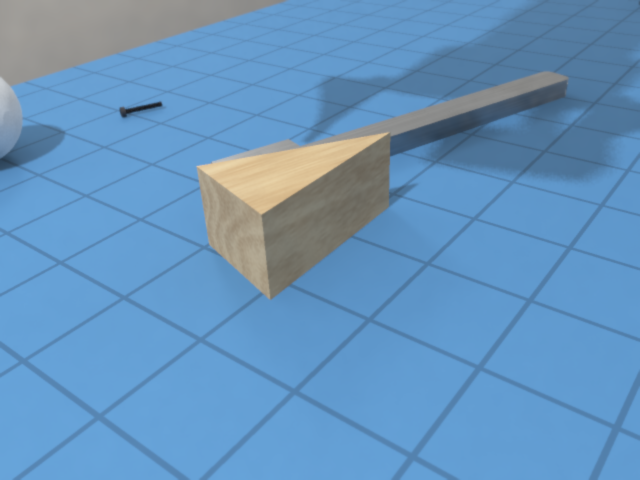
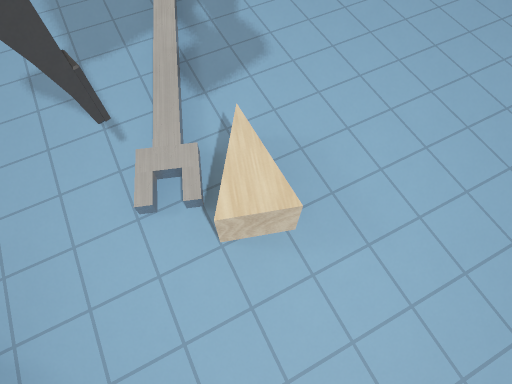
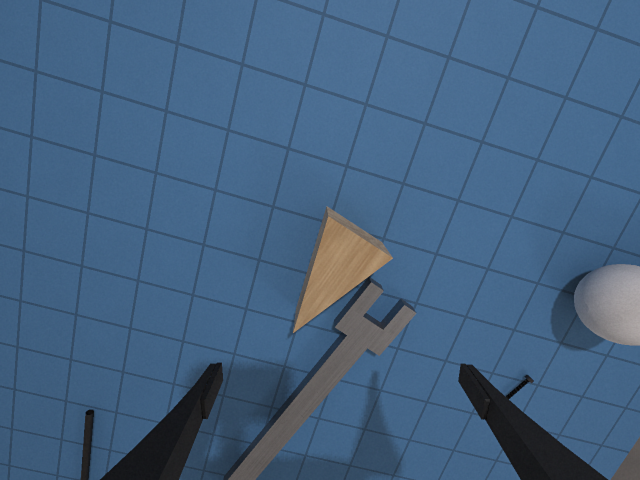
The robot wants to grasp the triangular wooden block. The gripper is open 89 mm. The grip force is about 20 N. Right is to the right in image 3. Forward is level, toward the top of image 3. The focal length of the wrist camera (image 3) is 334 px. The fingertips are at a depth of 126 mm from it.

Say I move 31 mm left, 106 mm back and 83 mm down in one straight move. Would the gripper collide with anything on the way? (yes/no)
no
